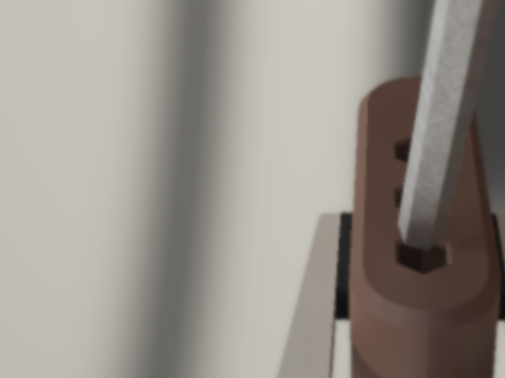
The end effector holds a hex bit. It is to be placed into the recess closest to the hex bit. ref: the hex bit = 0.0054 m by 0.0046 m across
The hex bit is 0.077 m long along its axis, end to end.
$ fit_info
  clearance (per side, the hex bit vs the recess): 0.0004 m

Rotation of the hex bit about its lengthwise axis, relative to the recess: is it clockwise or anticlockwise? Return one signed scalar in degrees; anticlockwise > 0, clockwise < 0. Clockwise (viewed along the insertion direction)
16

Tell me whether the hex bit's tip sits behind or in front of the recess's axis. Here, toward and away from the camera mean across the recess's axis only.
Behind

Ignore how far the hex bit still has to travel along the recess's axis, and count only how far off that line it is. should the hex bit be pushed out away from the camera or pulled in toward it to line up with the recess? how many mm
pulled in toward the camera, 1.7 mm

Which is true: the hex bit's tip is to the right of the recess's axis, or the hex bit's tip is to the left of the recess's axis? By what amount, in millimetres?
0.3 mm left

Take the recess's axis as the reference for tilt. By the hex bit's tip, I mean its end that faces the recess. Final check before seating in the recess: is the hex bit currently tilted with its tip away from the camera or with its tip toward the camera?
It is tilted with its tip 18° away from the camera.

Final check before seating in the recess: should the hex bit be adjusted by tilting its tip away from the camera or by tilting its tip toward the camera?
It should be adjusted by tilting its tip 18° toward the camera.

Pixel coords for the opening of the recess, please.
(423, 252)

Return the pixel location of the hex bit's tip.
(420, 231)

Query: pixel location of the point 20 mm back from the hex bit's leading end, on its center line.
(443, 116)

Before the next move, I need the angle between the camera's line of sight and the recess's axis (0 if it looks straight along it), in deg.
50

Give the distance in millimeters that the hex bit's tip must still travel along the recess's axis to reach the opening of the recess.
1.4 mm

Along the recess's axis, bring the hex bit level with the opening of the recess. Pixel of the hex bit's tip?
(420, 241)
